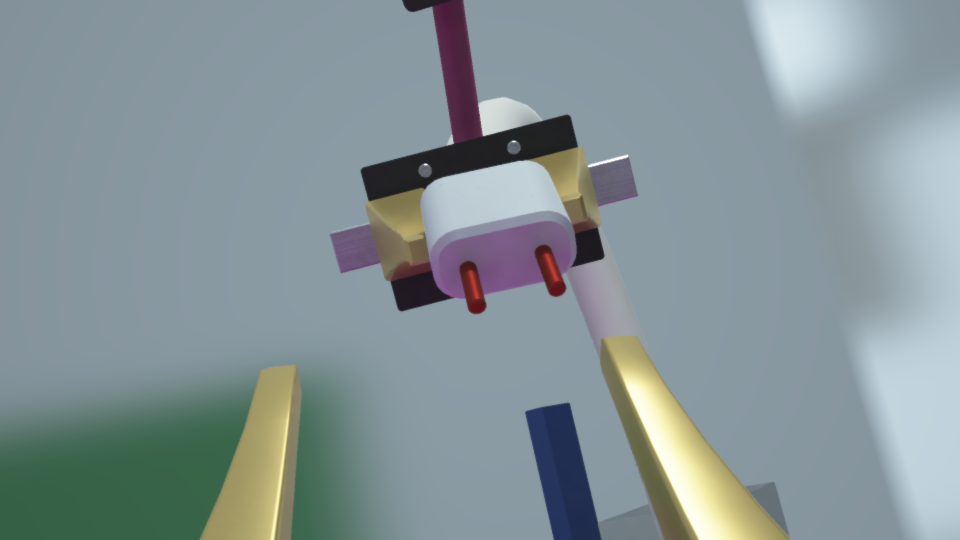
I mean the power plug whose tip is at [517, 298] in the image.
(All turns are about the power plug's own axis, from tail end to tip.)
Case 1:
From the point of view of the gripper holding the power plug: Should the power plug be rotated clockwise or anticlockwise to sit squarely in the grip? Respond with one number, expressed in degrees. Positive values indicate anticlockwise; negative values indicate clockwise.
-3
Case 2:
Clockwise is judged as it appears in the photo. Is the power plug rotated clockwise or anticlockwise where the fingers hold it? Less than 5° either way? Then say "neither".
neither
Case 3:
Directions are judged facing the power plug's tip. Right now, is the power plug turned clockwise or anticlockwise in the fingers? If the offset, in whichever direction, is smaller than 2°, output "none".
clockwise
